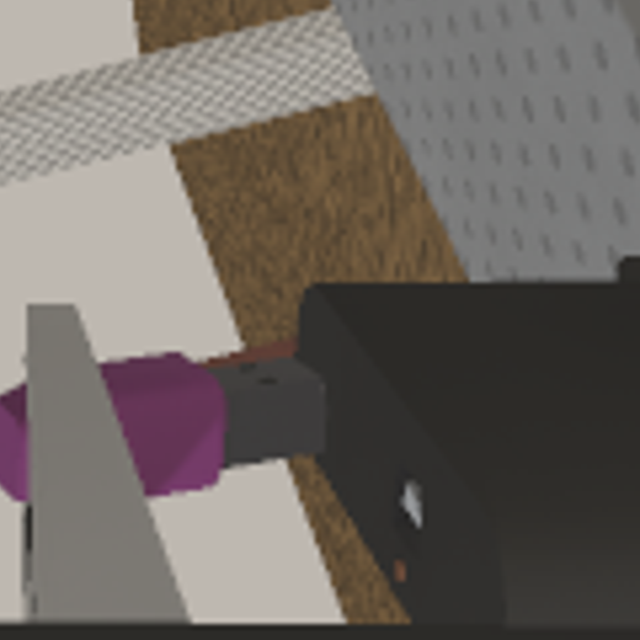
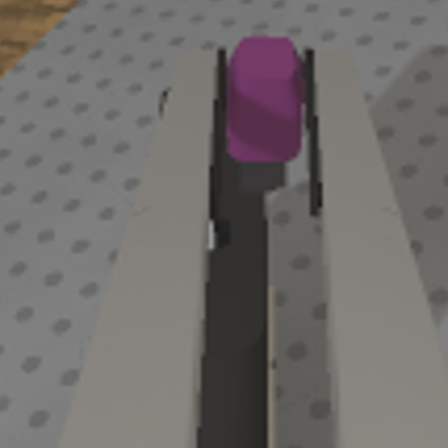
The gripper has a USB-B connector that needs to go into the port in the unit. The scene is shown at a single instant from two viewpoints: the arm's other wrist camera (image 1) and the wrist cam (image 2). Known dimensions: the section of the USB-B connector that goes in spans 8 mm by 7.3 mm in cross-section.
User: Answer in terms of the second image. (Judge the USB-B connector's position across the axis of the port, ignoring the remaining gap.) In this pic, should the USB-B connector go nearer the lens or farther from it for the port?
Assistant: Nearer
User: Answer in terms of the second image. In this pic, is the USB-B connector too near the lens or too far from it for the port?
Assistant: Too far
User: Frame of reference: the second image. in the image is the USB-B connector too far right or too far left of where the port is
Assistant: too far right
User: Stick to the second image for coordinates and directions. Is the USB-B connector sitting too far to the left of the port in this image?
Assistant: No
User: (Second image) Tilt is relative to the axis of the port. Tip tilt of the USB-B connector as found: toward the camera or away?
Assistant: As found, the tip is tilted 18° away from the camera.
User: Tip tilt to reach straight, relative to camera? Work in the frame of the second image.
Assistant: 18° toward the camera.
